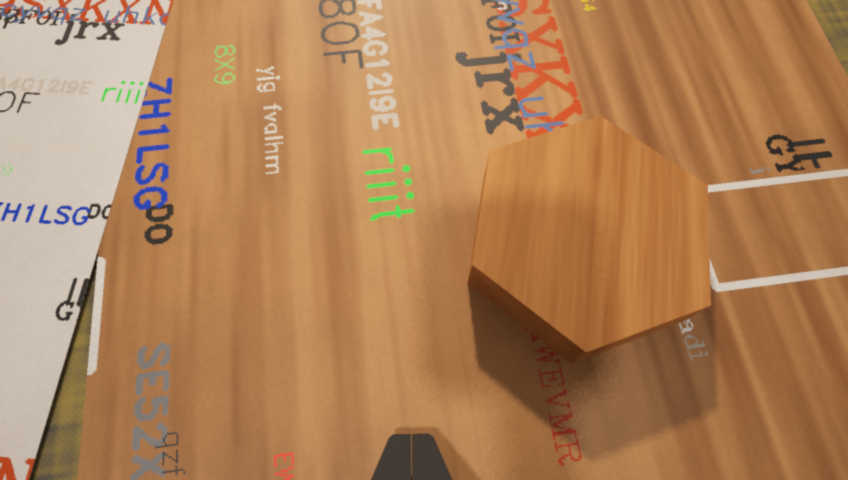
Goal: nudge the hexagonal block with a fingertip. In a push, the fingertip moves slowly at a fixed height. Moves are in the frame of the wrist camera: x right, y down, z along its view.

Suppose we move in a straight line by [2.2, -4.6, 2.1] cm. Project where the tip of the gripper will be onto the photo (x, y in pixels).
[504, 219]

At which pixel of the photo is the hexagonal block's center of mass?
[586, 234]

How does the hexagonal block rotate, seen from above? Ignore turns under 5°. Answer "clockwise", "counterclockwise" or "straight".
clockwise

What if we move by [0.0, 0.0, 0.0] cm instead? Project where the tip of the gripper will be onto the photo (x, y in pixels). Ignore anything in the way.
[411, 441]

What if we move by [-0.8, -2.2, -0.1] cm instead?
[373, 333]

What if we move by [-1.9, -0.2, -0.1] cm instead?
[318, 433]
